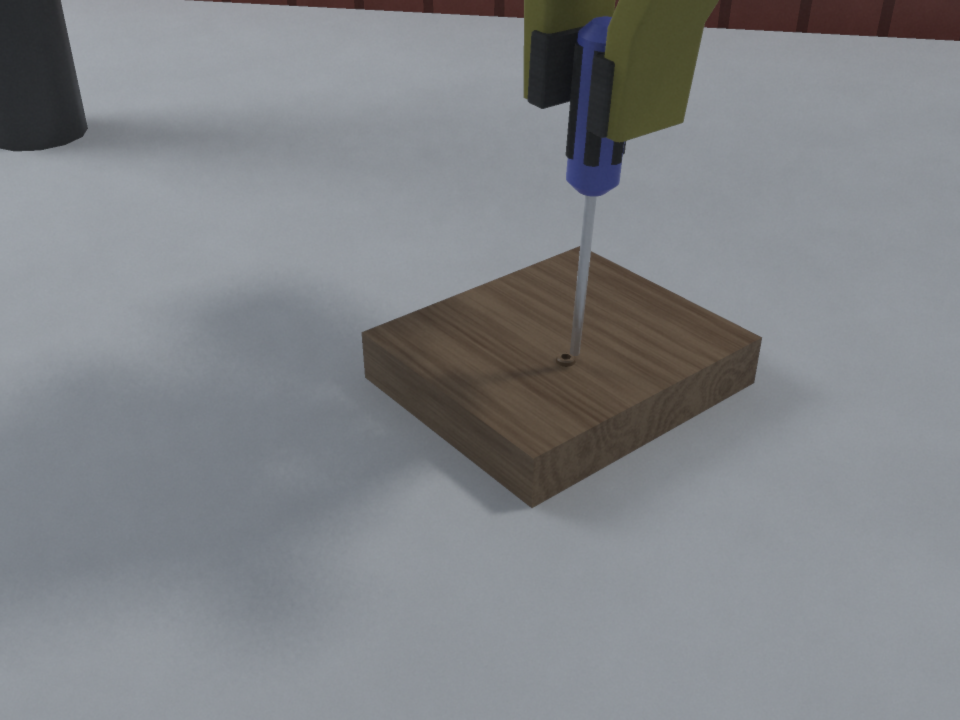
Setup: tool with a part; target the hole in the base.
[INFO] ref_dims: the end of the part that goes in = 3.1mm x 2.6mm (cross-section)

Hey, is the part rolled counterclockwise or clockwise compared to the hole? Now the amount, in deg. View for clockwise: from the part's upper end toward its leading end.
Unclear from this view: somewhere between 36° clockwise and 6° counterclockwise. I'd look again from closer, or from another side.
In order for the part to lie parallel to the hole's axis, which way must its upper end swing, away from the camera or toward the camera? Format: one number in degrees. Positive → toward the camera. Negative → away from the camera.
-2
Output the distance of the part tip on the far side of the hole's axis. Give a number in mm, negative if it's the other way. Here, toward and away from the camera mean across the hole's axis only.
-2.5
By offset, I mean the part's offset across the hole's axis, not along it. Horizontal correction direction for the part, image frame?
left
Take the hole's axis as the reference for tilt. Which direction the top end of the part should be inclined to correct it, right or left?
It should be inclined to the left.
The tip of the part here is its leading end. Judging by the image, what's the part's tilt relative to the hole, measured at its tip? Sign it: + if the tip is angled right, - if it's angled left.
-2°
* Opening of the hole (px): [565, 356]
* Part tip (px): [574, 353]
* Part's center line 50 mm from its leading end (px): [590, 199]
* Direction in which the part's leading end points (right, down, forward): [-0.03, 0.81, 0.58]
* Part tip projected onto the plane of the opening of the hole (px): [574, 361]
